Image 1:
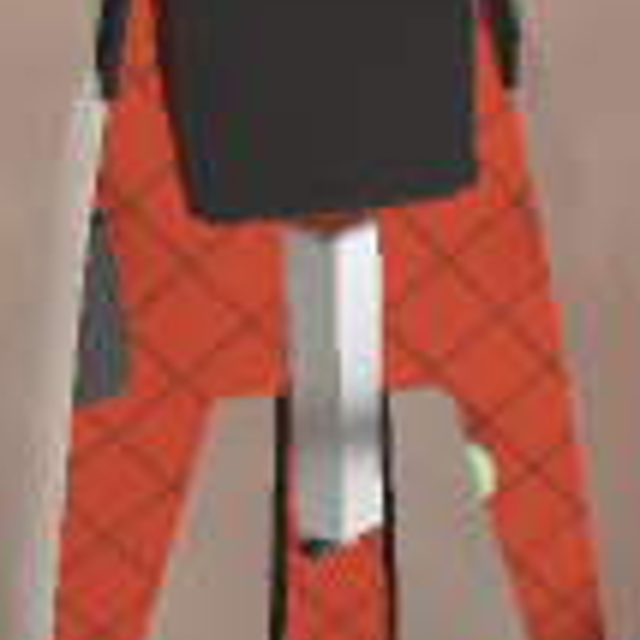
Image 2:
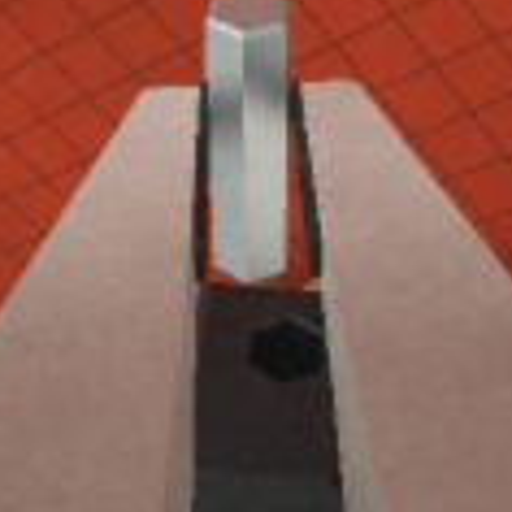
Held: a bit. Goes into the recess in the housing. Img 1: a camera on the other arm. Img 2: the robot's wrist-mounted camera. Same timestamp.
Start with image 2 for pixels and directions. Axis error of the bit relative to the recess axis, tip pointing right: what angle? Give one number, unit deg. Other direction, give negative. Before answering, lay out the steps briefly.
Tip at (252, 257)
30 mm back along its center line: (249, 63)
If it were straight, that would be at (245, 71)
The difference has a component of 4.5 px right
At about 9.23 px/mm, that's 4.5 / 9.23 = 0.5 mm
Its tail end leans asin(0.5 / 30) = 1° that way, so its tip points left
=> -1
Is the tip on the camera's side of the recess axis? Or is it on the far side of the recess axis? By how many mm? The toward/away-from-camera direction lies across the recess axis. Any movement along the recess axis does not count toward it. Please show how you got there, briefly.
Image 2: tip at (252, 257), recess at (287, 349)
Image 1: tip at (327, 213), recess at (274, 125)
Let g be the gap along the axis, d the offset away from image 2's camera, and s the offset to the right in image 2
s ≈ -4.2 mm
In image 2 it looks 11.4 mm out along the axis: 0.61 g + 0.79 d + 0.02 s = 11.4
In image 1 it looks 8.7 mm out along the axis: 0.92 g - 0.39 d - 0.01 s = 8.7
Solving: g = 11.7 mm, d = 5.5 mm
=> far side, 5.5 mm
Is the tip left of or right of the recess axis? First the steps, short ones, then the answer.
Tip at (252, 257), recess at (287, 349)
Gap along the axis ≈ 11.7 mm
Pushed straight in, it lands at (254, 317)
Its miss has a component of 33.0 px left
Scale that way ≈ 7.8 px/mm
Offset = 33.0 / 7.8 = 4.2 mm
=> left
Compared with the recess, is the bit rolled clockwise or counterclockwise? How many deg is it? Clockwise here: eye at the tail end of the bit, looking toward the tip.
0°
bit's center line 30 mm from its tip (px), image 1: (334, 464)
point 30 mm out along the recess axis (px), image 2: (286, 183)
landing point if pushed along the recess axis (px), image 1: (321, 100)
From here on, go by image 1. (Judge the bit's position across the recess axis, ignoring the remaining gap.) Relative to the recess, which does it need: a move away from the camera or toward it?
toward
